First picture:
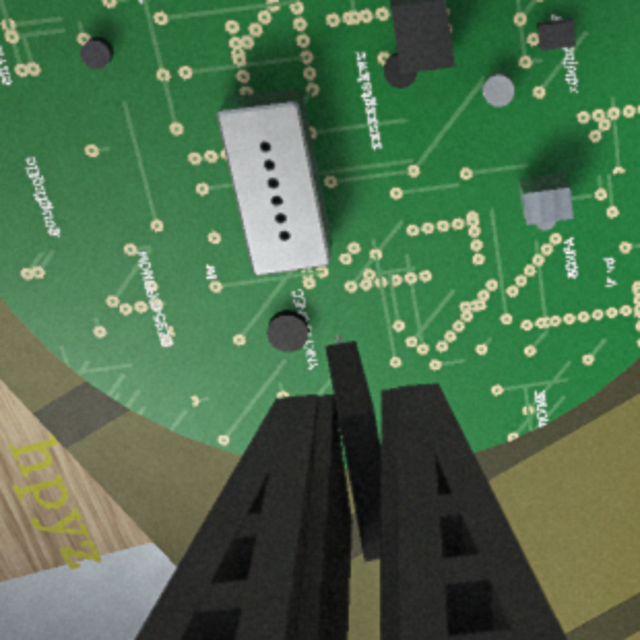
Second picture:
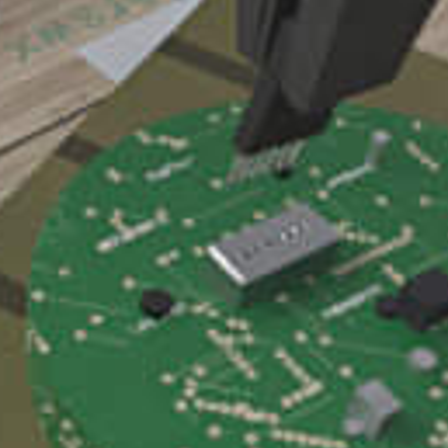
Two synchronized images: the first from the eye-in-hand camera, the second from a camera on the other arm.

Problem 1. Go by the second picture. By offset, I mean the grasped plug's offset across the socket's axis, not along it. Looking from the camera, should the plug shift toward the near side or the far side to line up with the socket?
Far side
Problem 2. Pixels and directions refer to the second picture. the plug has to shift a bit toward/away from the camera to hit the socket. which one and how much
away, 17.4 mm
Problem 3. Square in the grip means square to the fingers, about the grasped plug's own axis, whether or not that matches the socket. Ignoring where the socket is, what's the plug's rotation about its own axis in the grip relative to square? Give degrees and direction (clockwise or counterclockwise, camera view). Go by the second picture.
3° counterclockwise
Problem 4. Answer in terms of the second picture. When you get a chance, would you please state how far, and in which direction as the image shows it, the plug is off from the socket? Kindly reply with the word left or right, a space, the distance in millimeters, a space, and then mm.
left 5.1 mm
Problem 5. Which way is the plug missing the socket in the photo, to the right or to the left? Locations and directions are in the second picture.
It's missing it to the left.
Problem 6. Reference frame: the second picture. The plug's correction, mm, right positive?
5.1 mm
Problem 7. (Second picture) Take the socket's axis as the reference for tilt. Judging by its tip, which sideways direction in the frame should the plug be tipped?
Right
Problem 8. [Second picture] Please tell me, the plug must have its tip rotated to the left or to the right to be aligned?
To the right.
